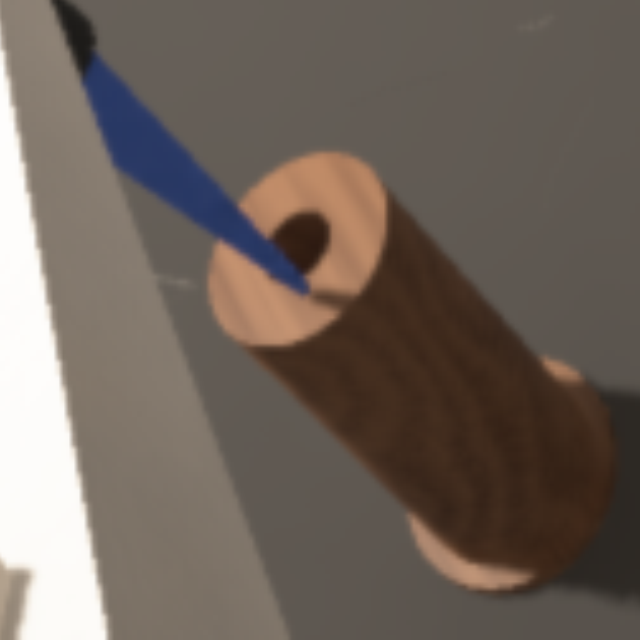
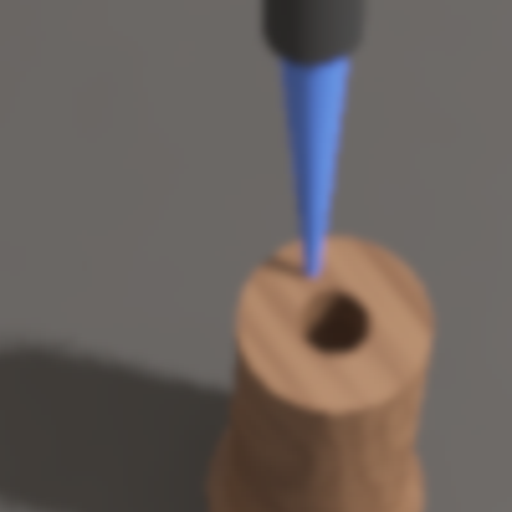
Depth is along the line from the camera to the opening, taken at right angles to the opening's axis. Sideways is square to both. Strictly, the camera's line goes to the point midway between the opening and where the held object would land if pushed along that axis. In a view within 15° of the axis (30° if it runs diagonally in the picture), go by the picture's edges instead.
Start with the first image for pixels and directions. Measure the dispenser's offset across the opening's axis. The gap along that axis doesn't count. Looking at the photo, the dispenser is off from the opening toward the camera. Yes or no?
Yes

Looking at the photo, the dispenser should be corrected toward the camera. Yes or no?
No

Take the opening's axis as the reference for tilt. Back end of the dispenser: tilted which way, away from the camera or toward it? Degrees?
Toward the camera, 6°

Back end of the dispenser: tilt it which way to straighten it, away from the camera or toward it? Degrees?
Away from the camera, 6°
